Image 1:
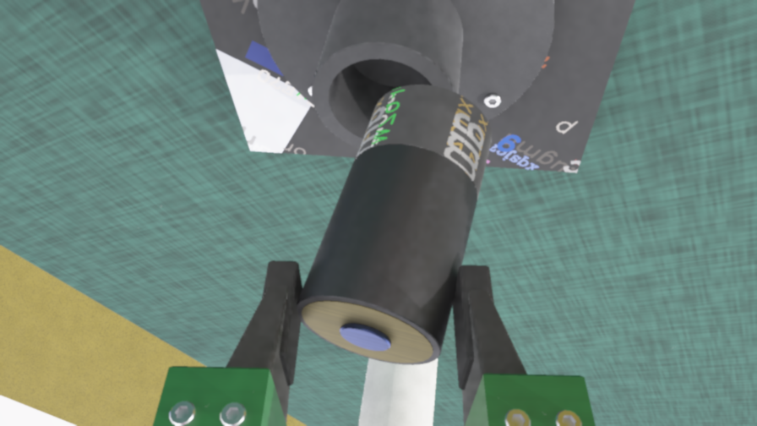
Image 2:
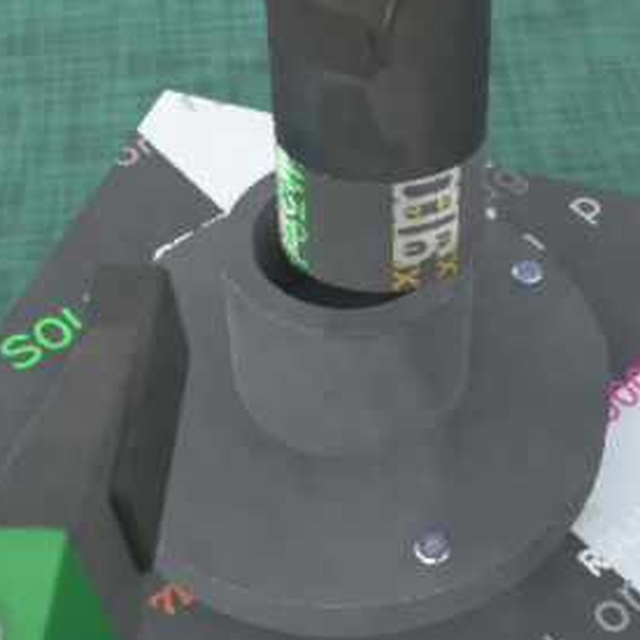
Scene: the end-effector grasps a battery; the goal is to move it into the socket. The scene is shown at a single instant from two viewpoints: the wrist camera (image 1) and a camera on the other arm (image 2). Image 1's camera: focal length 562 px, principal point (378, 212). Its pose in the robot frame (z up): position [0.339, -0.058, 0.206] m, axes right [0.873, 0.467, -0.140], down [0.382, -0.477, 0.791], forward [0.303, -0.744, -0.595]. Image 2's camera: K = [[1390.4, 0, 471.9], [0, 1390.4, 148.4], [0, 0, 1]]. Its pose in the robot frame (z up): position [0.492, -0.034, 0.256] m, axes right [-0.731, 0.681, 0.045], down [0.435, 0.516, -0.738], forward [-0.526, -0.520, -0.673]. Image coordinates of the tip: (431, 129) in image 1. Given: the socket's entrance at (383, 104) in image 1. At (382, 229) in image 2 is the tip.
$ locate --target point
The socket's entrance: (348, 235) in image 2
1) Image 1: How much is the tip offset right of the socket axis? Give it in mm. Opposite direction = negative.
15.1
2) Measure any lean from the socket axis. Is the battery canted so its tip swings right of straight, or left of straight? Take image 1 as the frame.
Right
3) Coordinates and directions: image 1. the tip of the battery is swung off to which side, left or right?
right
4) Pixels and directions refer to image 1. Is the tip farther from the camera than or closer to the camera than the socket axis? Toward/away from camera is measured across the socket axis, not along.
Closer
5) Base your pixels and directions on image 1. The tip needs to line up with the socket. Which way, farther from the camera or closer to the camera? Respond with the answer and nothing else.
Farther
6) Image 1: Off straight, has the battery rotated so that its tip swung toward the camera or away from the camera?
Toward the camera
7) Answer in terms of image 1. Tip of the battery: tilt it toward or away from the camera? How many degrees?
Away, 5°
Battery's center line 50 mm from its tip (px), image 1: (380, 289)
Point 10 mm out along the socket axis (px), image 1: (379, 126)
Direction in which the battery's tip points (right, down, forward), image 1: [0.28, -0.81, 0.52]
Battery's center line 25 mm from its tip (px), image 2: (380, 97)
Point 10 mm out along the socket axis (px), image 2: (348, 196)
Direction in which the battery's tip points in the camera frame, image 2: [-0.02, 0.84, 0.55]
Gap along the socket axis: 22.0 mm
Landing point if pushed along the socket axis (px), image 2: (382, 318)
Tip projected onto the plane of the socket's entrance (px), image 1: (437, 77)
